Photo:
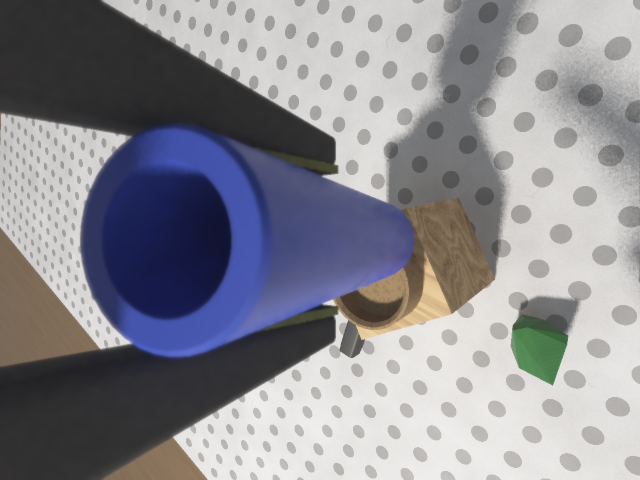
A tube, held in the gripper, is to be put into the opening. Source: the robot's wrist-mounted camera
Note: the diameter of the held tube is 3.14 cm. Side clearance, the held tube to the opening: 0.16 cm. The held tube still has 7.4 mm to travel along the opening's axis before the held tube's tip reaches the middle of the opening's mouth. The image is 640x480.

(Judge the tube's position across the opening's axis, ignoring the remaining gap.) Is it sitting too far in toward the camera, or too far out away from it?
Too far in toward the camera

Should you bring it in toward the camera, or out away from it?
Out away from it

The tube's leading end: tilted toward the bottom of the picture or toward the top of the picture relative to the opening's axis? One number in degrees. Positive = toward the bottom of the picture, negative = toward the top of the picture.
2

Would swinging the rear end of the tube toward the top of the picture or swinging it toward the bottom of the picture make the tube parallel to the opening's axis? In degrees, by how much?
Down, 2°

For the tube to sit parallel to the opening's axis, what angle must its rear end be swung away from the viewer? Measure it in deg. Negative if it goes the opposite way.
18

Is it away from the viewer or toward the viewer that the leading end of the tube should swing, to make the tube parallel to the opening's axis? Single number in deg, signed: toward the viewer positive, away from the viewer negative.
18
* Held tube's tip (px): (375, 240)
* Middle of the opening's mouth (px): (366, 285)
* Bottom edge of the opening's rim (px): (380, 322)
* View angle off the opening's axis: 34°
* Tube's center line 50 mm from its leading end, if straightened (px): (296, 262)
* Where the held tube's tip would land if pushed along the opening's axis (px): (383, 237)
